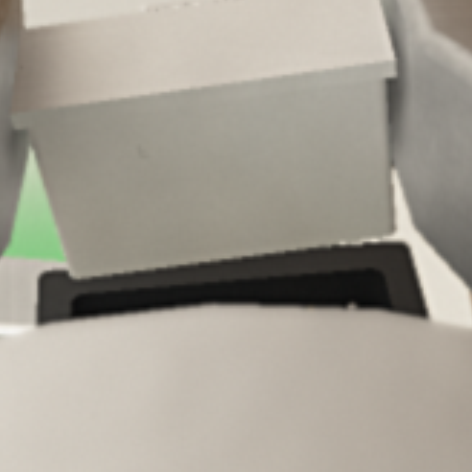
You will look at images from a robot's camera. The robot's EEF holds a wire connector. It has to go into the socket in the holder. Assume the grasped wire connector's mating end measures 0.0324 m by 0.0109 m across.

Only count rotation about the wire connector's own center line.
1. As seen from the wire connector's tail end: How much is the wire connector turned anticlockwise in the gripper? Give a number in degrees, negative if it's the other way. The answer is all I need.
2
